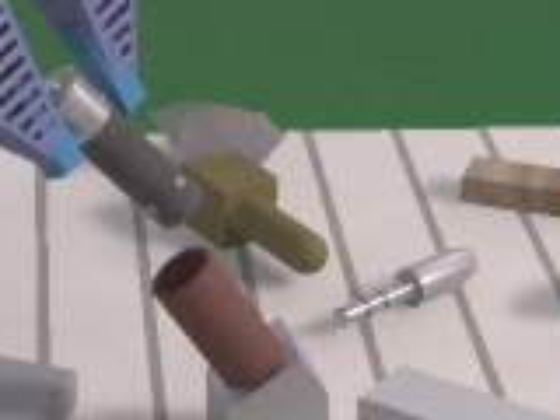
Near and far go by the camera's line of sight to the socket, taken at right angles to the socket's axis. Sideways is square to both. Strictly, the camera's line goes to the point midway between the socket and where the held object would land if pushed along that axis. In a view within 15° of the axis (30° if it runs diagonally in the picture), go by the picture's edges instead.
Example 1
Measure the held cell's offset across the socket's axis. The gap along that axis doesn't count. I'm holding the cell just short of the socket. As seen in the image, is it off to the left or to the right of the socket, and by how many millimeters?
To the right, 10.0 mm

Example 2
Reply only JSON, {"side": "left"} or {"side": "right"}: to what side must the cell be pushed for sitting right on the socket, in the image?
{"side": "left"}

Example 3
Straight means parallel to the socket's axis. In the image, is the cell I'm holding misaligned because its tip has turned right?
Yes

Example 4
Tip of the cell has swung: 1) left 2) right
2

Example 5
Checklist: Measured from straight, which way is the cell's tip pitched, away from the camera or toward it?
The tip is pitched 6° away from the camera.

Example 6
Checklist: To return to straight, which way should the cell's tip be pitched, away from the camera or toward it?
The tip should be pitched 6° toward the camera.

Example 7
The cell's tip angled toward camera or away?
away
